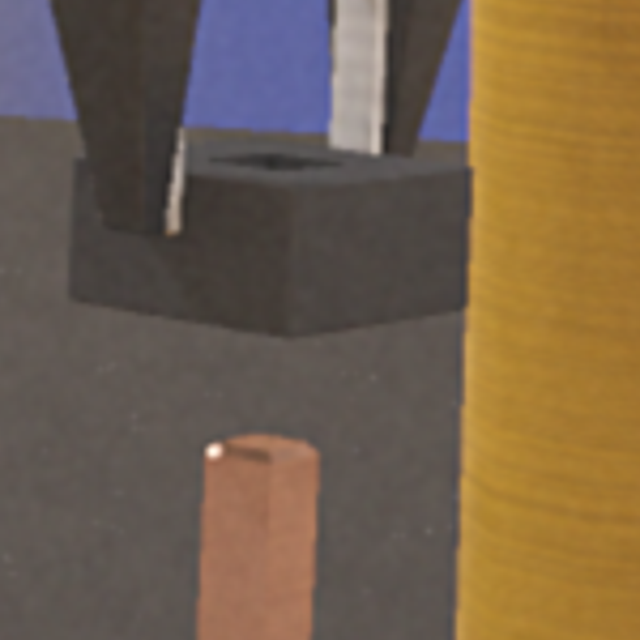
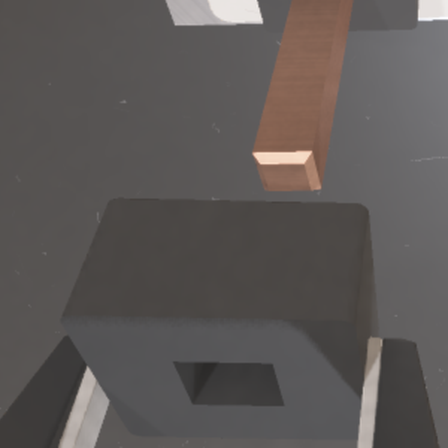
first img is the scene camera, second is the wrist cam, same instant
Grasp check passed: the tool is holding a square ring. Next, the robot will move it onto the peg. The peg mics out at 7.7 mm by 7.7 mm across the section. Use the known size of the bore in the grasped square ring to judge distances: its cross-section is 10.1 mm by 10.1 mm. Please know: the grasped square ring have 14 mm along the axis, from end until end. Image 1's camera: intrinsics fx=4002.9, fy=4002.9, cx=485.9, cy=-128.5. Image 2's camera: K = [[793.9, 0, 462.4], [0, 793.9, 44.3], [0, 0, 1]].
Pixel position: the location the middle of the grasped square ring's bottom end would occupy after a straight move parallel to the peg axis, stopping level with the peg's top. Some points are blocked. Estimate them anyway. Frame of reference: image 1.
x=262, y=438
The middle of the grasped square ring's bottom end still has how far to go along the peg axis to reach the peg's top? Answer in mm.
12.9 mm
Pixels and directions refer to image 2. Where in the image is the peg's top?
x=286, y=177
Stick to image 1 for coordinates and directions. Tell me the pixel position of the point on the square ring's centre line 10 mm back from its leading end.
x=273, y=200
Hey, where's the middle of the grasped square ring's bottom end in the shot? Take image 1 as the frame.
x=269, y=304
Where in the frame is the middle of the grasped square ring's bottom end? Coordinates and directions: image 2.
x=256, y=270
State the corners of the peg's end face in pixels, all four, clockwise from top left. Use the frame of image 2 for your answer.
x=260, y=164, x=304, y=163, x=311, y=190, x=269, y=191
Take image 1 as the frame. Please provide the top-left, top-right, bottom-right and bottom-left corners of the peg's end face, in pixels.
x=221, y=441, x=256, y=434, x=303, y=442, x=269, y=450
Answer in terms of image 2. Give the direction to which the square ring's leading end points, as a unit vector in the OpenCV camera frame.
[0.00, -0.67, 0.74]
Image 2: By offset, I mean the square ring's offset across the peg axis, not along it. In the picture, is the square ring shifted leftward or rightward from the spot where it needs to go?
It's shifted leftward.
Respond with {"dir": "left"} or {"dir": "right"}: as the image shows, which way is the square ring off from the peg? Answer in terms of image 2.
{"dir": "left"}
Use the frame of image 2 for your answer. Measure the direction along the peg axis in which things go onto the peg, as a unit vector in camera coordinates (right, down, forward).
[0.00, -0.67, 0.74]
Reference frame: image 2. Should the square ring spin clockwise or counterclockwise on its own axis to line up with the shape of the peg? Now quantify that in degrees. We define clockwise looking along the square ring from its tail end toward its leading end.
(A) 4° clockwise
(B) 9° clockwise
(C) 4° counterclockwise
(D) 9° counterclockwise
C
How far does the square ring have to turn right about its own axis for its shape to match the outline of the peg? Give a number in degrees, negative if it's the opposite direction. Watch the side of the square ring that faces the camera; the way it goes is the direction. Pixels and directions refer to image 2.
-4
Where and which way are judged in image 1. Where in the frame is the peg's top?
x=262, y=442
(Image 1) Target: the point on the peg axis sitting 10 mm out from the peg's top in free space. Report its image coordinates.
x=267, y=337
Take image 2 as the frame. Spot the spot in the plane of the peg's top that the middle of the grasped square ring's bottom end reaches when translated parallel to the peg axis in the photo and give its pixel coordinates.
x=275, y=183
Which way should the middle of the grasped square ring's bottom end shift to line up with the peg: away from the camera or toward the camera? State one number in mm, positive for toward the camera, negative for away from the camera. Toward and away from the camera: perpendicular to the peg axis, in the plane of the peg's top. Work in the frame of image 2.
1.6
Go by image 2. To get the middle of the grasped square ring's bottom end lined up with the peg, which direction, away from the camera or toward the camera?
Toward
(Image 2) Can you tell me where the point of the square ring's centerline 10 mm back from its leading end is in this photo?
x=238, y=351
